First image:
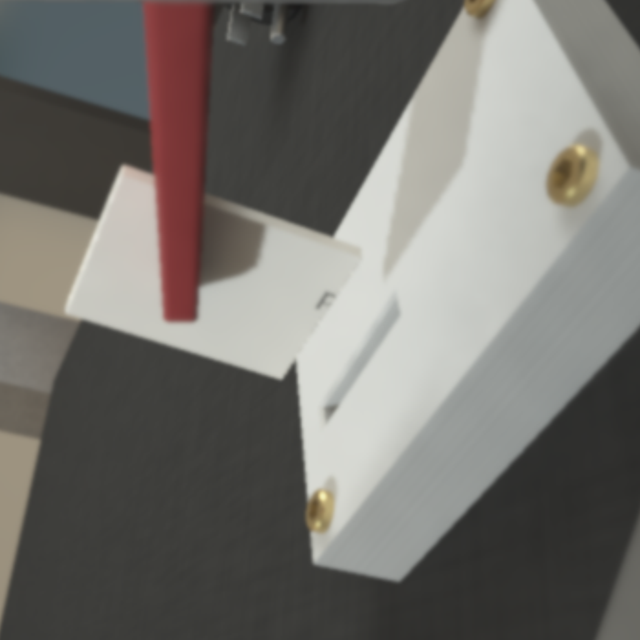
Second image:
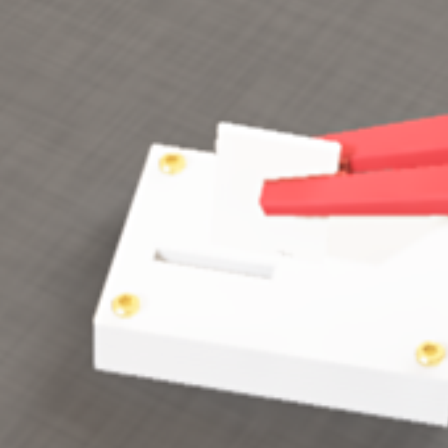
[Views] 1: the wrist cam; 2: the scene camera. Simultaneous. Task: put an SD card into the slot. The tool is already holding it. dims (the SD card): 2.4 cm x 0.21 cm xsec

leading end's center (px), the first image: [319, 317]
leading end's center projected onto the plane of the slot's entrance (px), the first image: [401, 338]
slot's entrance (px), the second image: [213, 261]
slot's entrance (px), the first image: [356, 364]
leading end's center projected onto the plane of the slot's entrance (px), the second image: [265, 292]
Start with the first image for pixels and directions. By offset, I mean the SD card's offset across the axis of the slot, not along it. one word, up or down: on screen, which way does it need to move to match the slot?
down
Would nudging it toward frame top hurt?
Yes
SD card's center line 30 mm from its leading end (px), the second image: [278, 144]
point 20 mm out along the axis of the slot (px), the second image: [214, 194]
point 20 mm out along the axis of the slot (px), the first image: [232, 332]
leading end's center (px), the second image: [267, 251]
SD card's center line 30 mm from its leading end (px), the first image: [107, 248]
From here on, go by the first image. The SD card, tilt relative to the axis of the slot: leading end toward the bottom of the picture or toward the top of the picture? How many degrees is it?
down, 3°
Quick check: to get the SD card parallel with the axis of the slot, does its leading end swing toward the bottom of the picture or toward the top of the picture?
up
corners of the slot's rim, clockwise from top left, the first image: [394, 294], [398, 315], [322, 426], [320, 406]
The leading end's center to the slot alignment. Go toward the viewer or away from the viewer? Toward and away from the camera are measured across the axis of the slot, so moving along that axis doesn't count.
away
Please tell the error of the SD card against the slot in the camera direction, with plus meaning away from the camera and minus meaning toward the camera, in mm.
-13.1 mm
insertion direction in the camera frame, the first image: [0.95, 0.25, 0.21]
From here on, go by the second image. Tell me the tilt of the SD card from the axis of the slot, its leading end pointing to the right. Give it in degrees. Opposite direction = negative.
-3
